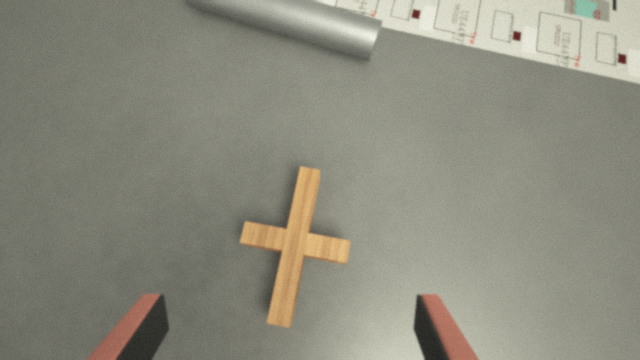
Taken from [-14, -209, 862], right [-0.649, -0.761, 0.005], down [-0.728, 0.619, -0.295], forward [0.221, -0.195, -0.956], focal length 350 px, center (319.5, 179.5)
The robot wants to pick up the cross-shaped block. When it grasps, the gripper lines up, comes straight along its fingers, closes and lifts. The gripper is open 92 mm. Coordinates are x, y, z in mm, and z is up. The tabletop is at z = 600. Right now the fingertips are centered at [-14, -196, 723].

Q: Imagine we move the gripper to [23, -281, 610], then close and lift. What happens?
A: A finger hits the cross-shaped block on the way in.
